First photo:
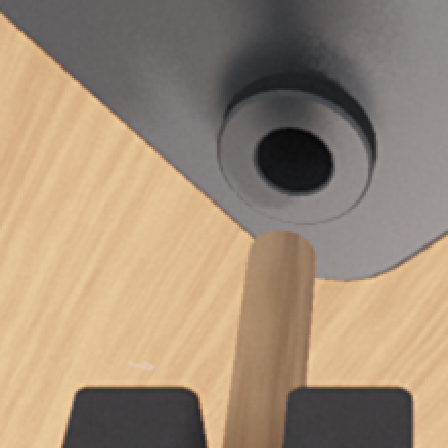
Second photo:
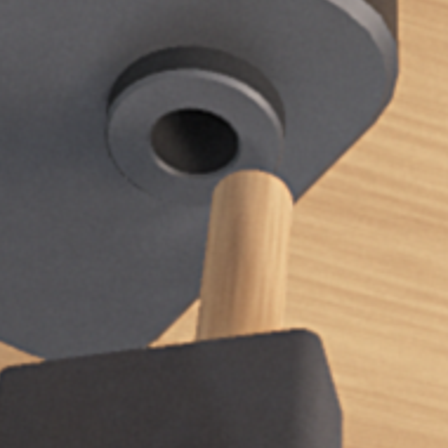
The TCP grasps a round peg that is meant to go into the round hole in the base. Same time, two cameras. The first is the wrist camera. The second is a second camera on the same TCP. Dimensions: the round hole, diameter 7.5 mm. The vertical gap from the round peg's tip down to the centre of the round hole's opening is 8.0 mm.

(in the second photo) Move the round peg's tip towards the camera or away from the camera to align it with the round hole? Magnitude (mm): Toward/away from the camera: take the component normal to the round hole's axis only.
Away, 1.5 mm

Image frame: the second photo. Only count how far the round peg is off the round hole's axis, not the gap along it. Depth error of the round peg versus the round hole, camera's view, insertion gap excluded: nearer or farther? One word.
nearer

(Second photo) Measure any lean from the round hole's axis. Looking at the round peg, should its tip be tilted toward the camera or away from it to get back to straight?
toward

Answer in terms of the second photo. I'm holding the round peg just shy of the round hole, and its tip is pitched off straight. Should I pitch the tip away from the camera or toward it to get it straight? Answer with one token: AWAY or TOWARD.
TOWARD

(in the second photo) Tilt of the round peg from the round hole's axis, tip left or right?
Right
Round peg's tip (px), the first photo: [282, 258]
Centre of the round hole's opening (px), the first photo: [294, 162]
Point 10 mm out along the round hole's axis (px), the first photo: [276, 225]
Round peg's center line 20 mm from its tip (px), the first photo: [266, 405]
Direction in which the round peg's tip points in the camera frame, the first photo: [0.00, -0.74, 0.68]
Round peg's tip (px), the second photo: [252, 202]
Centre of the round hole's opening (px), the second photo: [194, 144]
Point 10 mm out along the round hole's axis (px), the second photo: [186, 227]
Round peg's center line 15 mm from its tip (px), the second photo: [240, 326]
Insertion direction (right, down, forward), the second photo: [-0.02, -0.80, 0.60]
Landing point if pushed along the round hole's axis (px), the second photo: [256, 136]
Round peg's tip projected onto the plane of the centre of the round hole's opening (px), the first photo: [296, 207]

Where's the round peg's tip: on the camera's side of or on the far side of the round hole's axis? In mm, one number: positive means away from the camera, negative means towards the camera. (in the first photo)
5.2
